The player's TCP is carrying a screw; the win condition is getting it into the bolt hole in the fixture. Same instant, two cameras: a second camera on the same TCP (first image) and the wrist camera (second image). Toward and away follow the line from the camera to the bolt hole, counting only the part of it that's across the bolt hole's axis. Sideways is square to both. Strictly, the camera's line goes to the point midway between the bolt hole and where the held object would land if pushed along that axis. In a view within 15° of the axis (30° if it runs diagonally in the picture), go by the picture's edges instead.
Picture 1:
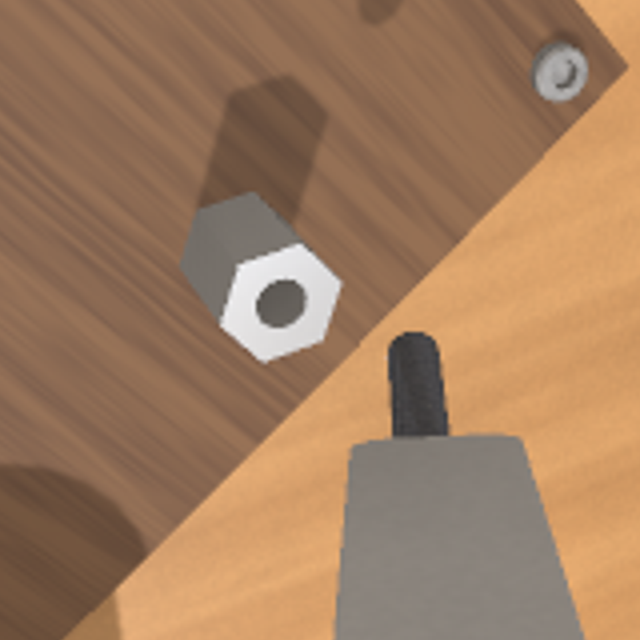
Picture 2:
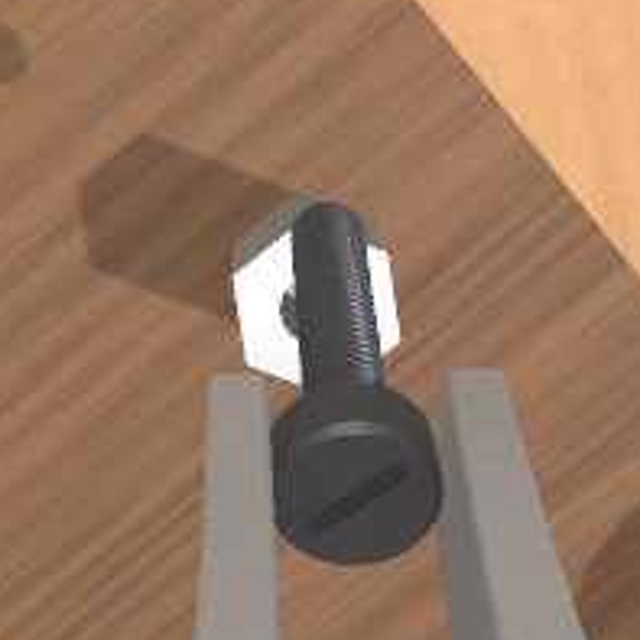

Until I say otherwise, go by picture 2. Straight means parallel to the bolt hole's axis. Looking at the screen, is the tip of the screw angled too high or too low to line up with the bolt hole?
Too high
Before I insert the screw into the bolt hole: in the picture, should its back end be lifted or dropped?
Lifted
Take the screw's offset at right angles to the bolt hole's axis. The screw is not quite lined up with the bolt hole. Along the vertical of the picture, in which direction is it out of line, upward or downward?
Upward
